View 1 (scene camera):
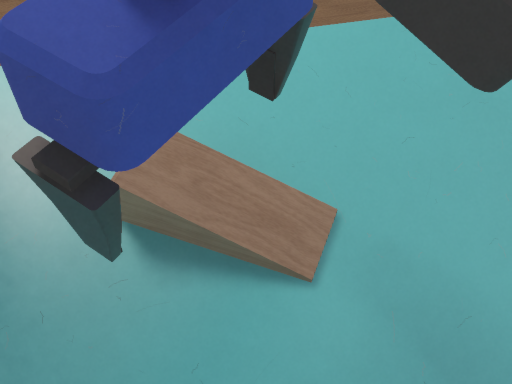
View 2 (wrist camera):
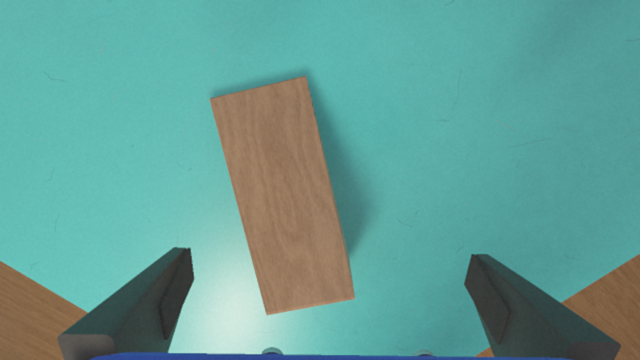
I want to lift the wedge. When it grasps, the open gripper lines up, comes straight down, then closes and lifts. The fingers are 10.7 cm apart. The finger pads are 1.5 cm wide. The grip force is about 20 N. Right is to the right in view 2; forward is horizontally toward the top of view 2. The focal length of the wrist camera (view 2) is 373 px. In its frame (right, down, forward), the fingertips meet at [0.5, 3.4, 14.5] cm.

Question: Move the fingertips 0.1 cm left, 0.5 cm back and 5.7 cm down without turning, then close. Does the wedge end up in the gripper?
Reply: Yes

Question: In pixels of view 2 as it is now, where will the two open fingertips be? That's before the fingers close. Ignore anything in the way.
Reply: [223, 204] and [424, 209]
